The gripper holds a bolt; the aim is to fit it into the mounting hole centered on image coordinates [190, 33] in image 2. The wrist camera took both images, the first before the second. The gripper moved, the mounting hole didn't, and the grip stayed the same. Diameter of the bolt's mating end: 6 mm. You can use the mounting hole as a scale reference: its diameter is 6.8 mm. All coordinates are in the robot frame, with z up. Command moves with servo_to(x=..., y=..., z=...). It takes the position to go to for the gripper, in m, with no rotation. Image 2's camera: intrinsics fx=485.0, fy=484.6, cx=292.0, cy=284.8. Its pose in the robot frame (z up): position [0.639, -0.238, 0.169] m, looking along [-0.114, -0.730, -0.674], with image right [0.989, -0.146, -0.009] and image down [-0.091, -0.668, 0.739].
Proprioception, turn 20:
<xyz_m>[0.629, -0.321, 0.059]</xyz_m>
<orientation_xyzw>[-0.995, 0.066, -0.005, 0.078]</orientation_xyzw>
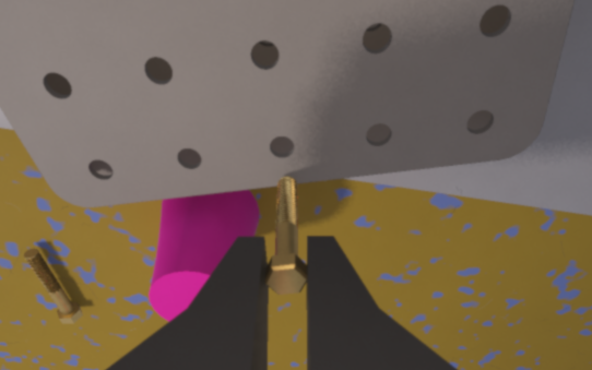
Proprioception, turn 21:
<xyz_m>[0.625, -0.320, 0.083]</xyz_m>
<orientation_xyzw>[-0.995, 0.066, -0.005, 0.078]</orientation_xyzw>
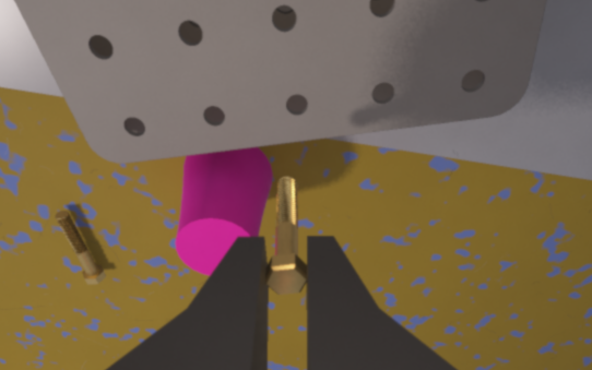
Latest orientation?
[-0.995, 0.066, -0.005, 0.078]
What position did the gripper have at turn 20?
[0.629, -0.321, 0.059]
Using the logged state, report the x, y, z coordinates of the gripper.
[0.625, -0.320, 0.083]
